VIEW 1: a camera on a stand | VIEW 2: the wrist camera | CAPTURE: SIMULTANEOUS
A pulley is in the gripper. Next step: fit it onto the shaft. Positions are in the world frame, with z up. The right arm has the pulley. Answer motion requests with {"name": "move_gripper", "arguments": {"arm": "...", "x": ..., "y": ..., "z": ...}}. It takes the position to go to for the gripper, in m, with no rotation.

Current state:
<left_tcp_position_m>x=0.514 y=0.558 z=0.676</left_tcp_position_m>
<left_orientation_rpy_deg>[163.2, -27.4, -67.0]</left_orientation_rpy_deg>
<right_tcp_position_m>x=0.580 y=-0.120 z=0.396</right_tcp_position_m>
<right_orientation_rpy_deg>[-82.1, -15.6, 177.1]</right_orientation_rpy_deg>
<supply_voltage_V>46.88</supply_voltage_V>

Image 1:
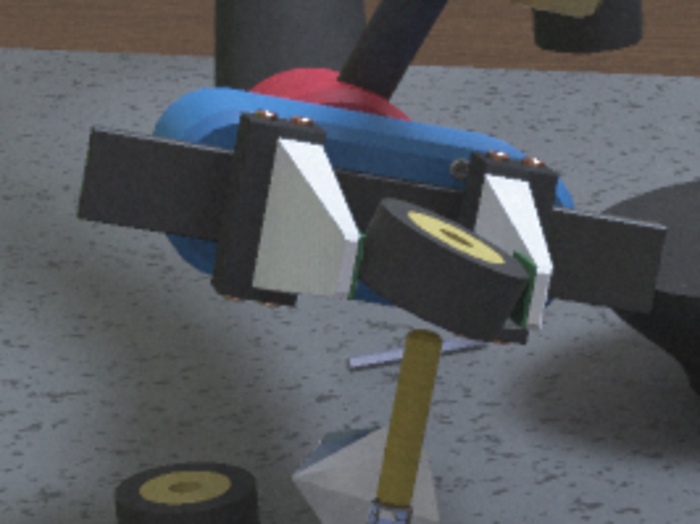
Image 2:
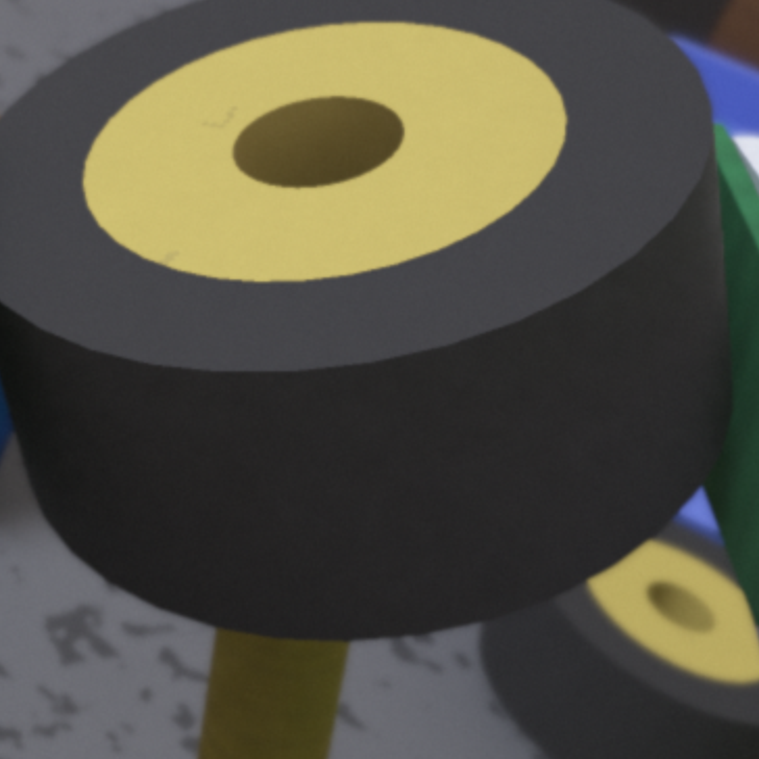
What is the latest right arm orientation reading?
[-82.1, -15.6, 177.1]
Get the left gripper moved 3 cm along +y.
{"name": "move_gripper", "arguments": {"arm": "left", "x": 0.514, "y": 0.588, "z": 0.676}}
